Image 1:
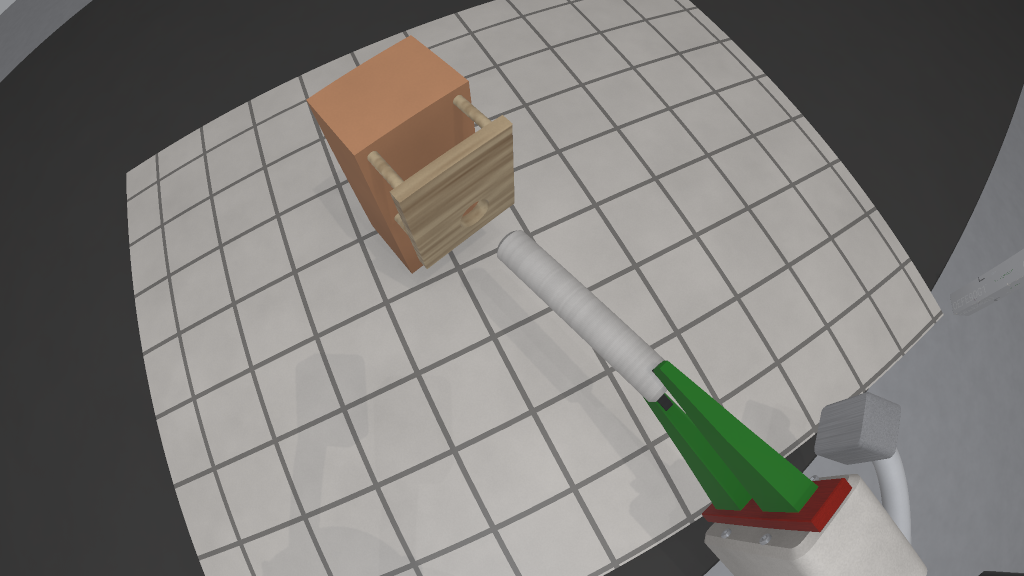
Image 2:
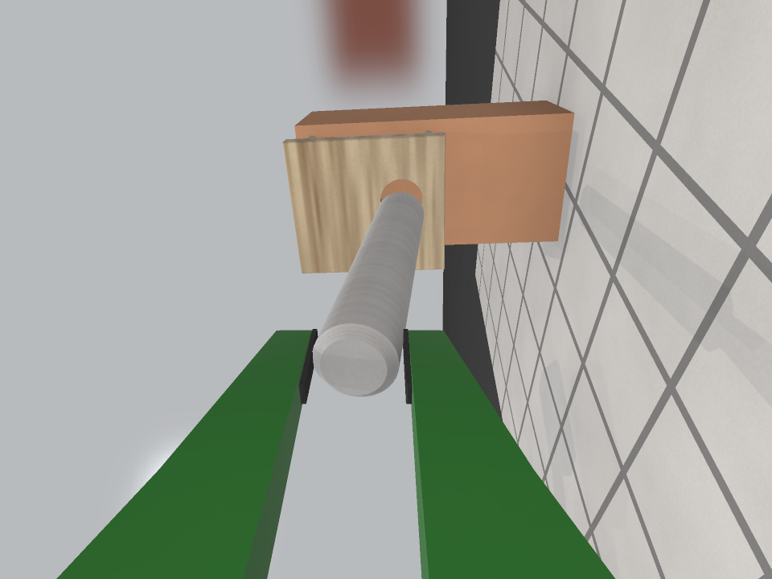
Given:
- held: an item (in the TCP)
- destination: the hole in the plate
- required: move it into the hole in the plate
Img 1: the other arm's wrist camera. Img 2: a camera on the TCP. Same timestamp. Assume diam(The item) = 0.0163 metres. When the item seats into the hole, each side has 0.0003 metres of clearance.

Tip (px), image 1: [507, 242]
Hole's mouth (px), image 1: [474, 213]
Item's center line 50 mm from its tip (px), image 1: [589, 317]
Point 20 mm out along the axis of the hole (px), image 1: [503, 242]
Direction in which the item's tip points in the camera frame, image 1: [-0.67, -0.65, 0.36]
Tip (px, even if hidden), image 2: [401, 213]
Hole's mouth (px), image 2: [401, 200]
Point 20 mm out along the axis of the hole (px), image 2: [401, 217]
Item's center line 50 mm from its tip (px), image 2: [383, 270]
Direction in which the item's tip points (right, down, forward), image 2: [0.12, -0.44, 0.89]
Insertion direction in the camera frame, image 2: [0.03, -0.47, 0.88]
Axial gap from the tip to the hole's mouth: 21 mm
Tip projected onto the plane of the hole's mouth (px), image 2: [401, 195]
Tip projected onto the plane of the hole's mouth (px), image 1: [477, 211]
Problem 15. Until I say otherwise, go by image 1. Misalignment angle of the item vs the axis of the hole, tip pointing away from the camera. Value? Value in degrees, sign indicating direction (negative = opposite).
4
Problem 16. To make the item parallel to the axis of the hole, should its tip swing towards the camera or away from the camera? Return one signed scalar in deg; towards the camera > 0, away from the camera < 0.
4
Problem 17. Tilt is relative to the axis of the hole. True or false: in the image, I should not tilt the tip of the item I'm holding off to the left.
True
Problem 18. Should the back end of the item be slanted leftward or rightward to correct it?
It should be slanted leftward.
